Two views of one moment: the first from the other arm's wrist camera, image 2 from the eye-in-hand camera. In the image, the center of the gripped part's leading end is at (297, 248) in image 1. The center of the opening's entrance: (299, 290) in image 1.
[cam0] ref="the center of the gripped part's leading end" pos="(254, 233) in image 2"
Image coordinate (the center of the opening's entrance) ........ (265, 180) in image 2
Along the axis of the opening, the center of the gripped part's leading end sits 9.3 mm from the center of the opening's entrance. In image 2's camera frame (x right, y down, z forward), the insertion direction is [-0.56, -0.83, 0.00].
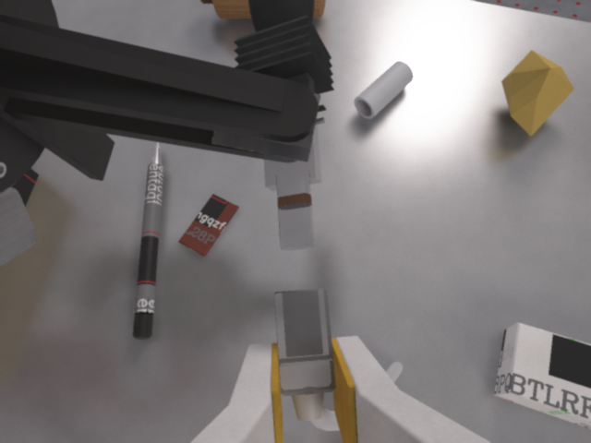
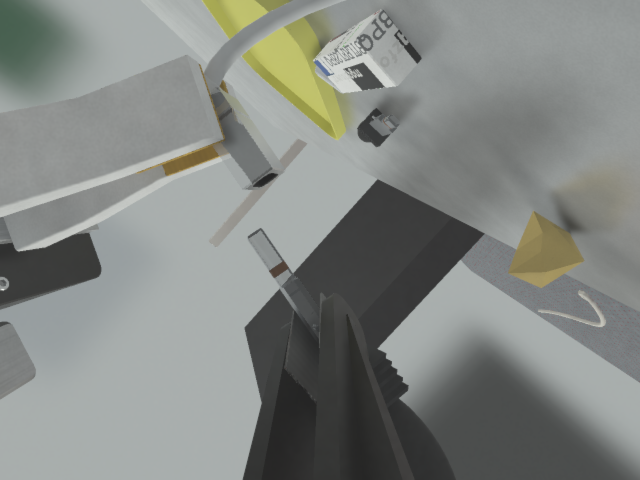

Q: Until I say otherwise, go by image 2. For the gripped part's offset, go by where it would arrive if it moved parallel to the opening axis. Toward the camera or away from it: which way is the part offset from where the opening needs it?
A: Away
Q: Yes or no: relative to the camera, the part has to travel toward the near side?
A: Yes
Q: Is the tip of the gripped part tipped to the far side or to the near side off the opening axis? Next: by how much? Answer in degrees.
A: 0.7 deg to the near side
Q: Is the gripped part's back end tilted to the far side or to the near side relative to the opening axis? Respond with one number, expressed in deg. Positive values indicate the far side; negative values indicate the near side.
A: +0.7
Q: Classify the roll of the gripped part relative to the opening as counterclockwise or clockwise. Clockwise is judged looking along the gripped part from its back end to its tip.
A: Clockwise
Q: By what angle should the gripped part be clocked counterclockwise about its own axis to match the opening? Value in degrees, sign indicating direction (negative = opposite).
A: +23.9
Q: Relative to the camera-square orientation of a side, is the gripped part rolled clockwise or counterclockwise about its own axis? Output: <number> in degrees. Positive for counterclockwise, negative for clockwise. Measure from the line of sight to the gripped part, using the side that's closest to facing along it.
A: -5.3
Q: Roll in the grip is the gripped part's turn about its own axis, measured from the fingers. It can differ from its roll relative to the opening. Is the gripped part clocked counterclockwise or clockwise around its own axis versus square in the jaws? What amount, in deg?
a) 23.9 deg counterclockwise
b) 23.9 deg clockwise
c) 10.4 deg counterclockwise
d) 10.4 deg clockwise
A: b
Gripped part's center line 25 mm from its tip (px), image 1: (291, 148)
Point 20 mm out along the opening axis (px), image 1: (293, 214)
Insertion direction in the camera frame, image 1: [0.08, 0.97, -0.21]
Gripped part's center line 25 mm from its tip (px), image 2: (308, 312)
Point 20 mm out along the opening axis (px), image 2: (310, 245)
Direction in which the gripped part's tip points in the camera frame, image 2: [-0.57, -0.82, -0.01]
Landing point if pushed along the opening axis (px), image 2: (233, 203)
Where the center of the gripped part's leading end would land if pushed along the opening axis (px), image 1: (300, 288)
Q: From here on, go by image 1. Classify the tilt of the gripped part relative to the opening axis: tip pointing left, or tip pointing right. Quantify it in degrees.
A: 0.8 deg left
